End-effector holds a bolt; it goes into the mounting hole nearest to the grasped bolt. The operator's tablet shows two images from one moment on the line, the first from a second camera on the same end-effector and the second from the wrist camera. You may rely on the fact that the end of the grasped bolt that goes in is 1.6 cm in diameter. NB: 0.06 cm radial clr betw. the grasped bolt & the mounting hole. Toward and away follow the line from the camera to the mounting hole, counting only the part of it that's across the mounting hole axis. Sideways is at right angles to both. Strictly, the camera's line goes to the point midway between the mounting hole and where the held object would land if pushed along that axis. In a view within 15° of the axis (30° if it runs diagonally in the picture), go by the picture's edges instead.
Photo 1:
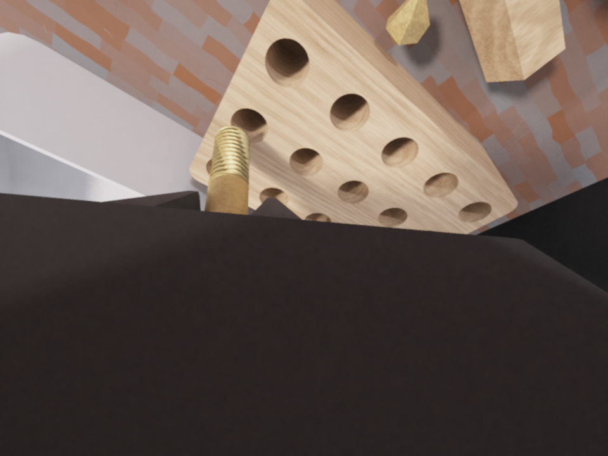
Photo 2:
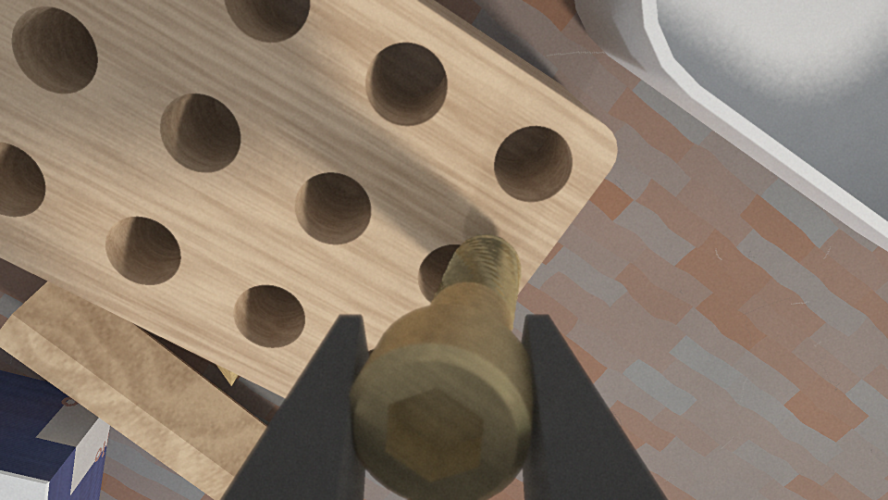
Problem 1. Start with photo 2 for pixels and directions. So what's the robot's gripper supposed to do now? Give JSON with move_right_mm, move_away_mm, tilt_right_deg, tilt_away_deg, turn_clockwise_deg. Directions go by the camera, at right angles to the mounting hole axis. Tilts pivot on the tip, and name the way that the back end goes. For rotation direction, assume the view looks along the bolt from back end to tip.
{"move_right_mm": -7.6, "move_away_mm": 4.1, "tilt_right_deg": 9, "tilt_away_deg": 6, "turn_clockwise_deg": 0}
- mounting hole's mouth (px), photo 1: [249, 126]
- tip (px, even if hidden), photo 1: [233, 139]
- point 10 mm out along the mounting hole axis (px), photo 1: [244, 138]
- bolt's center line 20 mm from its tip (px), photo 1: [230, 169]
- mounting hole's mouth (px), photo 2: [454, 278]
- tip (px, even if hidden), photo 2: [486, 266]
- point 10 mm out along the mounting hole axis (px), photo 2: [455, 297]
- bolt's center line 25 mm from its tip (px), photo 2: [473, 310]
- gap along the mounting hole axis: 4 mm
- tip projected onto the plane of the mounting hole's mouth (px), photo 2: [485, 259]
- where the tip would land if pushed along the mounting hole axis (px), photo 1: [235, 134]
